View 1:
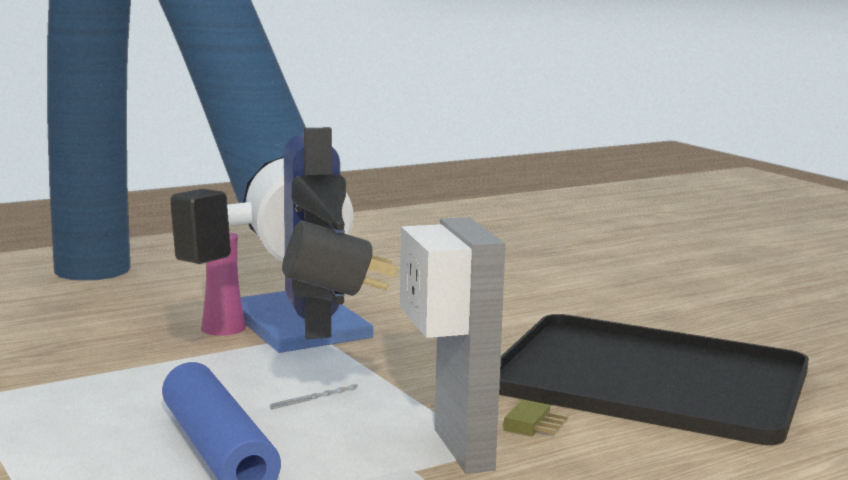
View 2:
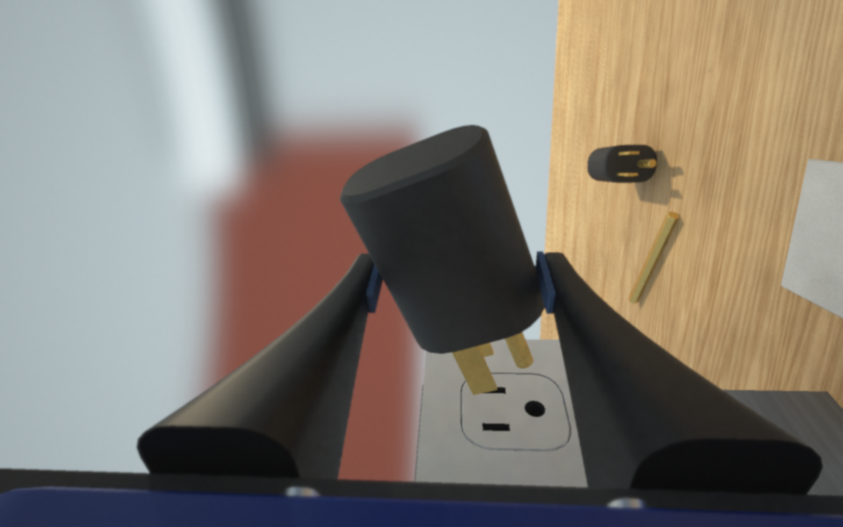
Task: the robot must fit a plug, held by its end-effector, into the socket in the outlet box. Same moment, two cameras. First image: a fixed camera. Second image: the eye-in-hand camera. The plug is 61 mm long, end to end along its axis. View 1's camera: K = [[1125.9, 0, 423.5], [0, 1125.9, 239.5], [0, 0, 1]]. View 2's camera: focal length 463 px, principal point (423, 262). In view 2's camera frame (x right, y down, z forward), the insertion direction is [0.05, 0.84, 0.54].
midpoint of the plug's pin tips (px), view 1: (390, 277)
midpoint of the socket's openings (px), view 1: (413, 280)
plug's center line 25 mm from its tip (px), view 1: (350, 265)
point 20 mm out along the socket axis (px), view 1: (380, 282)
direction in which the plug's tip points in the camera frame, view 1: [0.88, 0.28, 0.38]
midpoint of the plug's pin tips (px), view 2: (502, 368)
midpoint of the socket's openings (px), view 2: (513, 408)
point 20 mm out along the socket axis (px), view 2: (517, 355)
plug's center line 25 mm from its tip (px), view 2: (470, 294)
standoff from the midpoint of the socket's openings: 1.4 cm
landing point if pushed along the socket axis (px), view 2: (500, 405)
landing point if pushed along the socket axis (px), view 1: (414, 275)

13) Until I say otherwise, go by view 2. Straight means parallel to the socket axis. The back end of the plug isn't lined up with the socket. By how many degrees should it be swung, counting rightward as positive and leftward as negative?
+20°

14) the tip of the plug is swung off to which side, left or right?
right
